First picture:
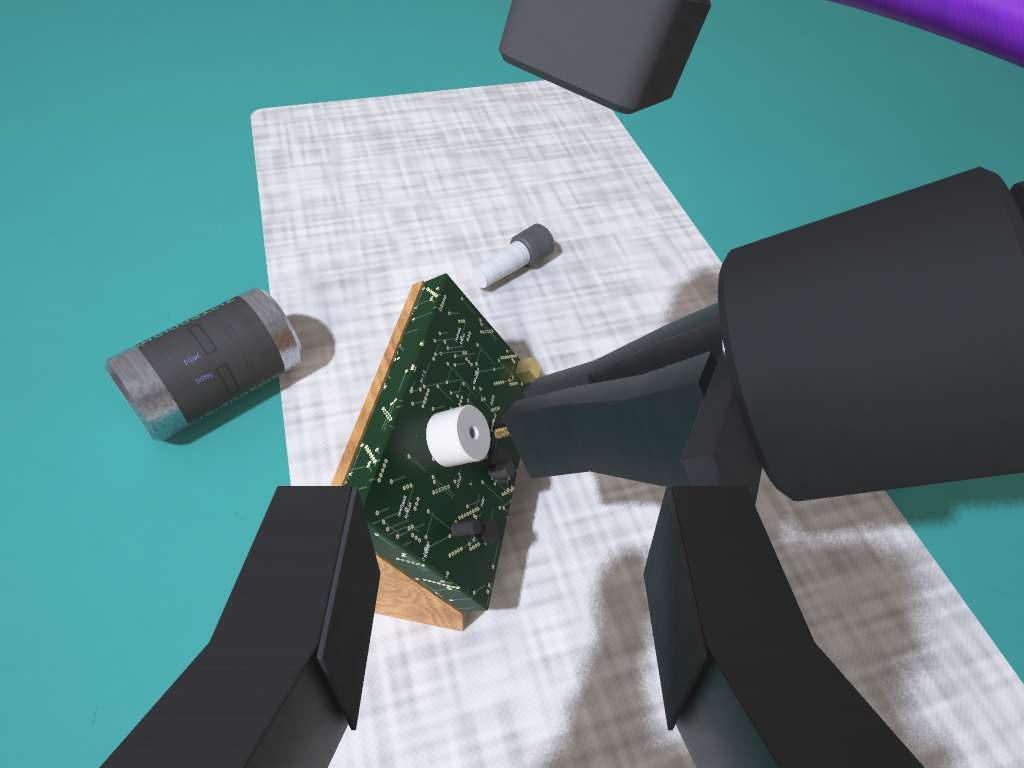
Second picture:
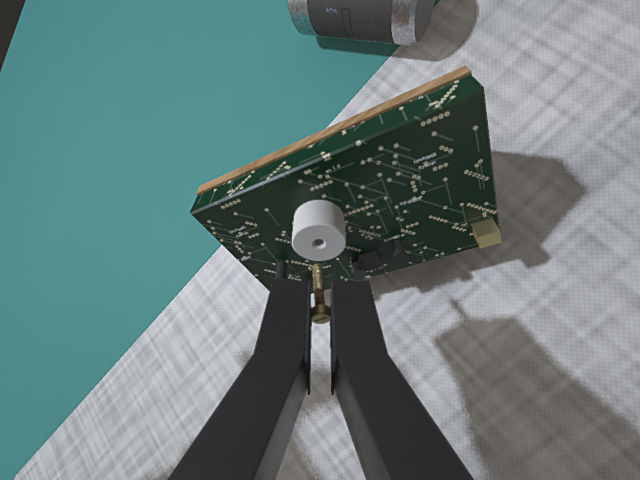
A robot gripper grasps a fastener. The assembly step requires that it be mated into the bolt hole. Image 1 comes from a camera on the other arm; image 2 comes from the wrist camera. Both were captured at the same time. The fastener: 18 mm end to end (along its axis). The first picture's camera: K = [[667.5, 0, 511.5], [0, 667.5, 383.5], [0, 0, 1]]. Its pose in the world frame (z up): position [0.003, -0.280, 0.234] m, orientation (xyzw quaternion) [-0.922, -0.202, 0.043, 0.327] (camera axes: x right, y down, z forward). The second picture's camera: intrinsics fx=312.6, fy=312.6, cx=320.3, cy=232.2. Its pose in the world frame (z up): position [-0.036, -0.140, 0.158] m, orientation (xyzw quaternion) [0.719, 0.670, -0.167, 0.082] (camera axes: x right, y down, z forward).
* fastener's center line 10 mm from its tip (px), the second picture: (319, 293)

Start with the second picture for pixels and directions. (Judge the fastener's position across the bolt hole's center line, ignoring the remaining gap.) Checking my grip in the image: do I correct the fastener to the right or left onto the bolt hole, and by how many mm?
Right, 0.6 mm
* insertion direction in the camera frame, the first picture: [-0.82, 0.23, 0.52]
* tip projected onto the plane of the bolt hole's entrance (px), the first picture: (475, 438)
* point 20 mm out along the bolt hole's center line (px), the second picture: (318, 295)
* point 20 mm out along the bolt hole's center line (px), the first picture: (528, 419)

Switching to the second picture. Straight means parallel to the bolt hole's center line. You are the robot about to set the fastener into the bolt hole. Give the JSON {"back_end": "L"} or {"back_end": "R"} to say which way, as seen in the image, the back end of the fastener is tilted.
{"back_end": "R"}

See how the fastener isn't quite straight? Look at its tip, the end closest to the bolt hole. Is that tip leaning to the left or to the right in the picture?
Left

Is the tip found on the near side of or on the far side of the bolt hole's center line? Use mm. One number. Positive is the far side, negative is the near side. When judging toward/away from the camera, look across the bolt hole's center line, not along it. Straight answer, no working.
2.0

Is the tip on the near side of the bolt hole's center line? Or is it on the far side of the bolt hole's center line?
far side
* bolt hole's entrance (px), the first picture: (474, 432)
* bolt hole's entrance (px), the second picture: (318, 244)
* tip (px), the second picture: (316, 266)
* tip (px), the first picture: (496, 434)
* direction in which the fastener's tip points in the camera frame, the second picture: [-0.07, -0.69, 0.72]
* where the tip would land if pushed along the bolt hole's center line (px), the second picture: (317, 248)
